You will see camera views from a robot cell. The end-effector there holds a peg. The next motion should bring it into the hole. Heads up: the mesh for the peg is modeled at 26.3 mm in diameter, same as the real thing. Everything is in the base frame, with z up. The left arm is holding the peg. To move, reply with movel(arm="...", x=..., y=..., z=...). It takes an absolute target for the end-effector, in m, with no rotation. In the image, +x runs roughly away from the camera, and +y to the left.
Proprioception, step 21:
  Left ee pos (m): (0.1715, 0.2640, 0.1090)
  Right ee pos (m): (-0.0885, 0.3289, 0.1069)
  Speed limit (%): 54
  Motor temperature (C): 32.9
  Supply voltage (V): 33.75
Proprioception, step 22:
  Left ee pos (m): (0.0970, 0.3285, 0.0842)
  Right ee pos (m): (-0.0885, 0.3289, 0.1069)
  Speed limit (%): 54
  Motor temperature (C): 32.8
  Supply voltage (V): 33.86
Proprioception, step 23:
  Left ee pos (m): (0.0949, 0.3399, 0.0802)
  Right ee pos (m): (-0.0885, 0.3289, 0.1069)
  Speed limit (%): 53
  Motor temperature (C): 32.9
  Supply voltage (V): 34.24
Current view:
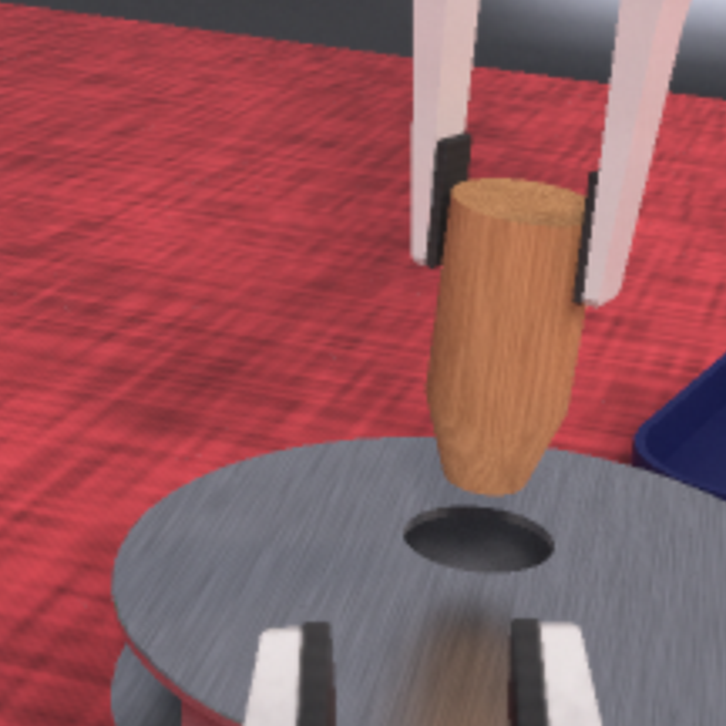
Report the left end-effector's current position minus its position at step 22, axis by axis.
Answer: (-0.0021, 0.0114, -0.0040)
